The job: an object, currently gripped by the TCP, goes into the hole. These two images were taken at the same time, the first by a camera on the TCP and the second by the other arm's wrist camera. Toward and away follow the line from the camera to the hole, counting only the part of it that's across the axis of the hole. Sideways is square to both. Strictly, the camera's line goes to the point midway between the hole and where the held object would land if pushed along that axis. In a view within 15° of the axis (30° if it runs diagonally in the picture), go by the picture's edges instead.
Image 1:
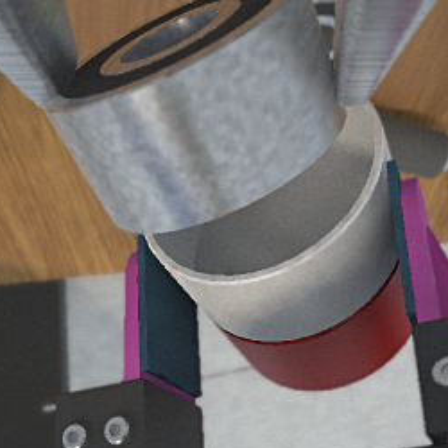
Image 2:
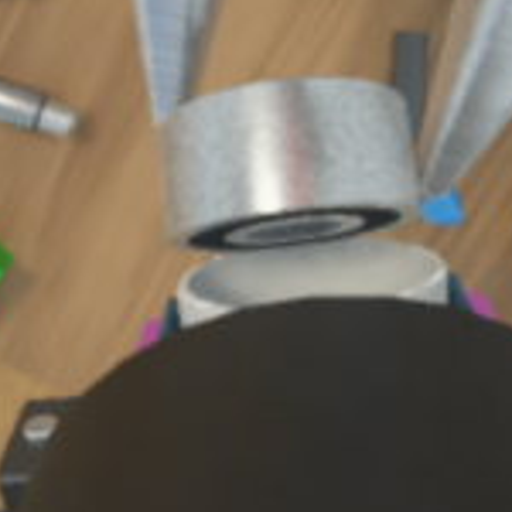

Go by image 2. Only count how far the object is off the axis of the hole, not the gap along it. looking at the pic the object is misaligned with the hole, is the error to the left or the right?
to the left

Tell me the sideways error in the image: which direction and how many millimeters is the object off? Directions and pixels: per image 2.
Left, 2.1 mm

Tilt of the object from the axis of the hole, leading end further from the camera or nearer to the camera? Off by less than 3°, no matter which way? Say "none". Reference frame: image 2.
Nearer

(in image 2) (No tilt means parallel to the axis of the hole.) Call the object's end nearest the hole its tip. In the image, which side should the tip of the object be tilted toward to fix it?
Left

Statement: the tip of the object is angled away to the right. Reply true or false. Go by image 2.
true

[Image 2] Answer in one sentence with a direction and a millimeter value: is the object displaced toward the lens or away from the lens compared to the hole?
It is displaced 3.4 mm toward the lens.

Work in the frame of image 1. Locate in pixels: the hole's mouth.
(254, 170)

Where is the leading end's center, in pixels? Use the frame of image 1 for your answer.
(224, 158)

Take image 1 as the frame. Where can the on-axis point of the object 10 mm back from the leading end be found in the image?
(194, 93)

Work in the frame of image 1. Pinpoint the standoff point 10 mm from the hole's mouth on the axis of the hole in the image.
(229, 124)

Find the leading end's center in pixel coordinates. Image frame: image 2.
(294, 230)

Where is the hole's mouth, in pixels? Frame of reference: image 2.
(310, 269)

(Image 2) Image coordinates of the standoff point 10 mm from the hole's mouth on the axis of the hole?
(306, 208)

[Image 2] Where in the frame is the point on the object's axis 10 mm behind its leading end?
(286, 168)

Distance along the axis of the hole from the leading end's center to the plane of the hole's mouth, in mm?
7.3 mm

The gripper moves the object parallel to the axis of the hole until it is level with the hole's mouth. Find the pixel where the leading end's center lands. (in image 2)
(298, 276)

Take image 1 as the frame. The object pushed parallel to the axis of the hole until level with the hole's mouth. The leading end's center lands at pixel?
(243, 190)
